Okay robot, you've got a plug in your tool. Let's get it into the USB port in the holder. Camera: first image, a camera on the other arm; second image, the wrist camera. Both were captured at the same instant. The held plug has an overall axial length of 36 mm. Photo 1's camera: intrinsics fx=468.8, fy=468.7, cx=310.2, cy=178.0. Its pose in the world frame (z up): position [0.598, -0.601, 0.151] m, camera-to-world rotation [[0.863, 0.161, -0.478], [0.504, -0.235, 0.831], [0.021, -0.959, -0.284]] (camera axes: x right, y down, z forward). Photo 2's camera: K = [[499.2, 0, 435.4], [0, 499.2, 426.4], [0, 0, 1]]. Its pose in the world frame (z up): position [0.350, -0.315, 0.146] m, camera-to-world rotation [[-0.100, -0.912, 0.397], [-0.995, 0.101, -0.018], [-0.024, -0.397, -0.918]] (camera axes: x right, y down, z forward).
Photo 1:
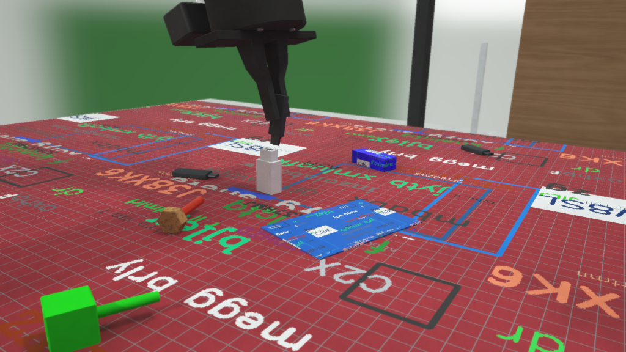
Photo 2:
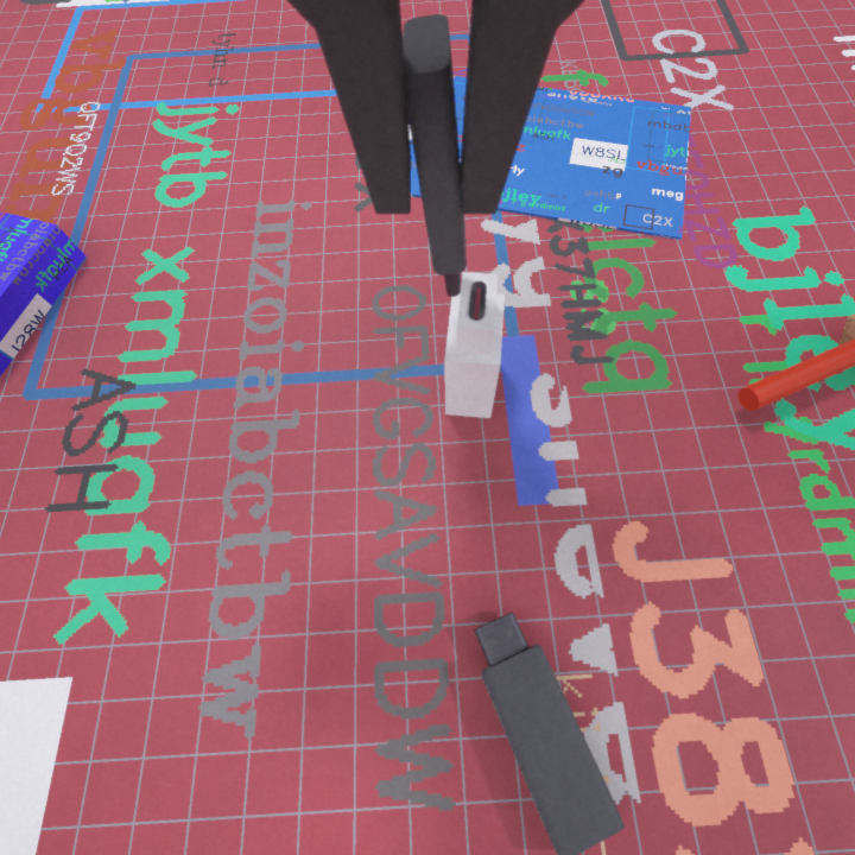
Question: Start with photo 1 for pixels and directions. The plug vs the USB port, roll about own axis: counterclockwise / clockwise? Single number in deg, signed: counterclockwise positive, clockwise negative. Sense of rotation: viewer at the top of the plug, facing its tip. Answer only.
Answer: +6
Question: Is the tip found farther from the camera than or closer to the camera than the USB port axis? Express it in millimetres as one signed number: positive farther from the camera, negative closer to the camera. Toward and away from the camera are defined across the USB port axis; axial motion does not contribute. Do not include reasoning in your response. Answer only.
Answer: +1.9
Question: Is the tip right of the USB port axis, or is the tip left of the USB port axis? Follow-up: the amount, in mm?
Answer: right, 4.5 mm
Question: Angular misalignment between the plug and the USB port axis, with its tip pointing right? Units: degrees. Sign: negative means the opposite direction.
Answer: -7
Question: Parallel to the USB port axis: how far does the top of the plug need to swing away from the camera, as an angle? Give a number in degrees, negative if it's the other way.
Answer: -1
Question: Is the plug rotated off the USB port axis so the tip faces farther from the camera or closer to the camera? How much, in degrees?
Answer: closer, 1°
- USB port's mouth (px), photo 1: (268, 149)
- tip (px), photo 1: (274, 144)
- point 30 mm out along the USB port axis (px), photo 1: (268, 108)
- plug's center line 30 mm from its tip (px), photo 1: (279, 103)
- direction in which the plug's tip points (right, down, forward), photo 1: [-0.14, 0.96, 0.25]
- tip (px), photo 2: (453, 280)
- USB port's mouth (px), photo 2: (477, 300)
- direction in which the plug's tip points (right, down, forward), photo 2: [0.12, 0.46, 0.88]
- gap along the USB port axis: 3.0 mm
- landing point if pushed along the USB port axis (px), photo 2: (453, 290)
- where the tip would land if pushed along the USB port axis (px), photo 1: (274, 148)
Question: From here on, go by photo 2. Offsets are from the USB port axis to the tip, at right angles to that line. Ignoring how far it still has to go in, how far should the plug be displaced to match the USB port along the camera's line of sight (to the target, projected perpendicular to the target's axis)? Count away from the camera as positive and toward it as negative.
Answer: -1.9 mm
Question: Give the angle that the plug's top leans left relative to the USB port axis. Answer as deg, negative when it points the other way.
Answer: +6
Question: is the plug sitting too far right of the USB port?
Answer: no
